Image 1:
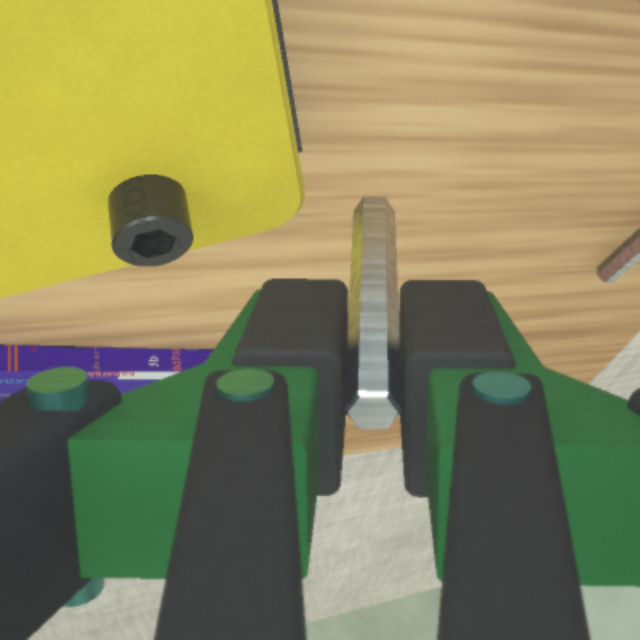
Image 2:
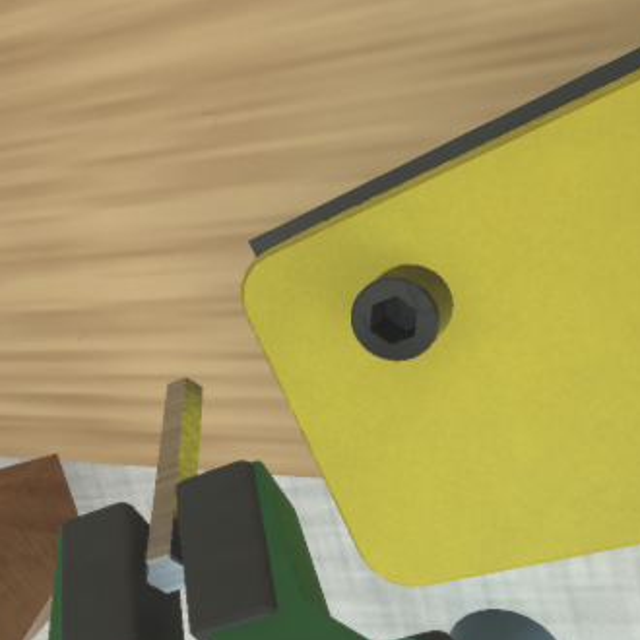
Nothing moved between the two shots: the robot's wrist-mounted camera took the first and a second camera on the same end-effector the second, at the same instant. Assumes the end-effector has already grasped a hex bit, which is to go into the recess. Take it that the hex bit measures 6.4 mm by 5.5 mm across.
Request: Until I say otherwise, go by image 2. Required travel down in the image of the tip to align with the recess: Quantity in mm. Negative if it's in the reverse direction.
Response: -16.1
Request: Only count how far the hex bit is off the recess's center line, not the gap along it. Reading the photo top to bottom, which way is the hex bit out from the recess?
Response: Toward the bottom
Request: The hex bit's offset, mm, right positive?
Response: -29.4 mm
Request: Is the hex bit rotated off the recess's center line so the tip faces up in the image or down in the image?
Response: up
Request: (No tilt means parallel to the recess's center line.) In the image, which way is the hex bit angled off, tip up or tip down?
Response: Tip up
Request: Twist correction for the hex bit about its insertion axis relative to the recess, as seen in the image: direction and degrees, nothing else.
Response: counterclockwise 6°
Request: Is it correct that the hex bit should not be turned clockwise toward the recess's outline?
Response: Yes
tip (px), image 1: (374, 209)
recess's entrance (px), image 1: (153, 244)
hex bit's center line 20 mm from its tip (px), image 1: (373, 289)
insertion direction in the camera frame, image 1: [-0.27, -0.75, 0.61]
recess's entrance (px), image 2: (393, 320)
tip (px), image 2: (184, 393)
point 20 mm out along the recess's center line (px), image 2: (348, 362)
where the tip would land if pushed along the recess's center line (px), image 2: (192, 387)
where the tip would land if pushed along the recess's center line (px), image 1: (369, 196)
